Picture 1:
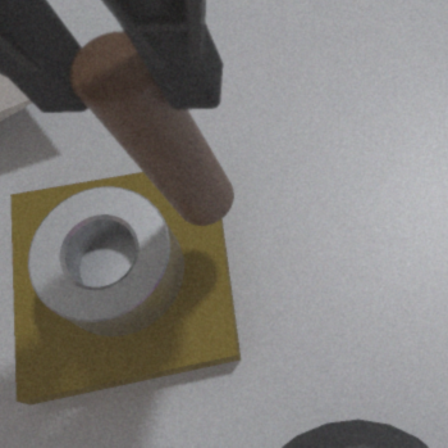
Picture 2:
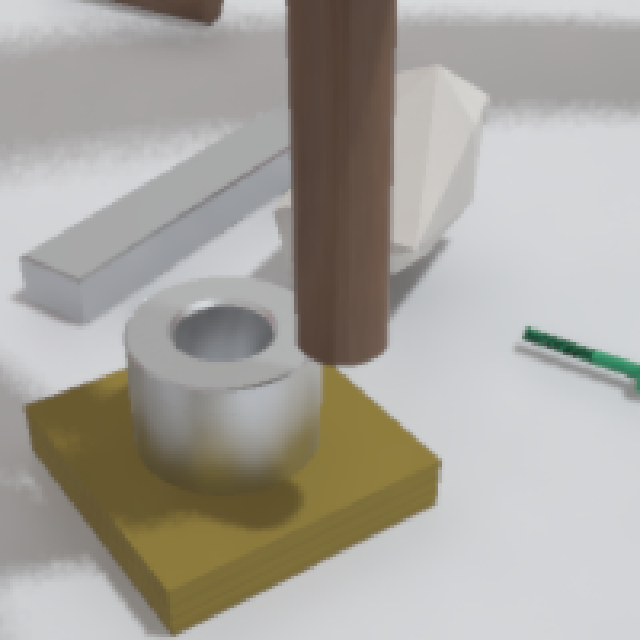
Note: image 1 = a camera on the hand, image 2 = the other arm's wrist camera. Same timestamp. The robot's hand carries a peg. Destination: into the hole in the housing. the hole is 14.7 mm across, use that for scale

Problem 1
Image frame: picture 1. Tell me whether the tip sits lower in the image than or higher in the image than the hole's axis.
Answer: higher
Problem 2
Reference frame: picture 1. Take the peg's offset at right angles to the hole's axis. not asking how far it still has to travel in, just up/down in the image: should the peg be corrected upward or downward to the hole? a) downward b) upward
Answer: a
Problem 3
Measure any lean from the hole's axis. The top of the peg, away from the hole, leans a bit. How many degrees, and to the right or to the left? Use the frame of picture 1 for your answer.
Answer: 5.0° to the left
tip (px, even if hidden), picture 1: [205, 198]
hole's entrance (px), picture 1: [99, 251]
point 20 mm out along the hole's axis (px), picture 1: [73, 226]
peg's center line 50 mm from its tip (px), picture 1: [134, 98]
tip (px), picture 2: [342, 344]
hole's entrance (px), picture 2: [223, 328]
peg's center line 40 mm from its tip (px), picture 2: [341, 37]
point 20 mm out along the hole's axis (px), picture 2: [217, 209]
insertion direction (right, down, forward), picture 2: [-0.03, 0.77, 0.64]
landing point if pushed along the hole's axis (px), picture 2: [340, 404]
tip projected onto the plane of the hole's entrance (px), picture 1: [211, 212]
